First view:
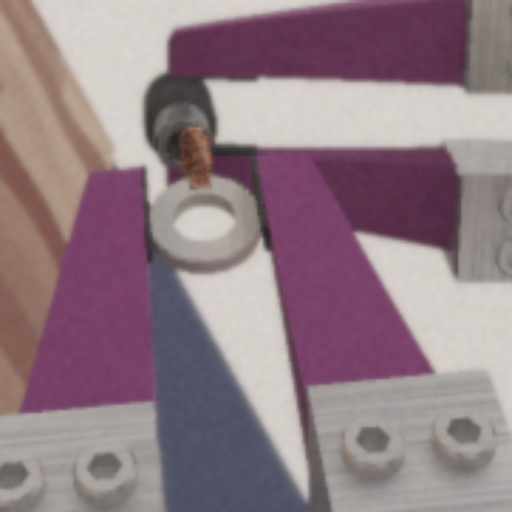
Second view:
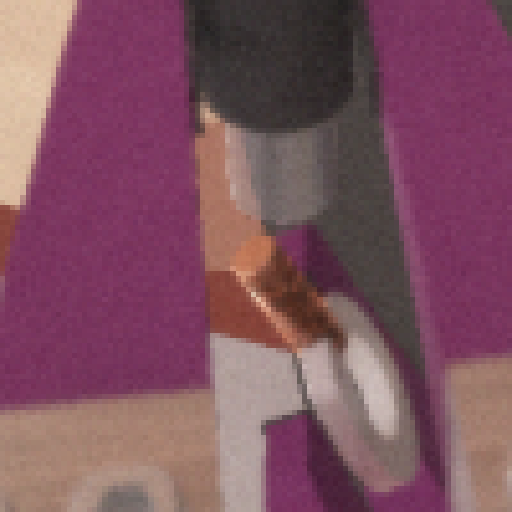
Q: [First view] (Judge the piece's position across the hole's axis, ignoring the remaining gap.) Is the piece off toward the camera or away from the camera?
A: toward the camera
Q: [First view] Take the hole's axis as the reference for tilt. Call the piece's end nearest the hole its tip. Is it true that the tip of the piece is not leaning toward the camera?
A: No
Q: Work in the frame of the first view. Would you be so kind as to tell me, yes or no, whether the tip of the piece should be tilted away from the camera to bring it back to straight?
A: Yes
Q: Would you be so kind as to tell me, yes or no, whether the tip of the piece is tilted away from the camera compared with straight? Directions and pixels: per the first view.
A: No
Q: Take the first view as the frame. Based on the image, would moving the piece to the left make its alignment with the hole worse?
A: No
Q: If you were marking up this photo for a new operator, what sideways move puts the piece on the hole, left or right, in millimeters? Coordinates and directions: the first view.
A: Left, 1.6 mm
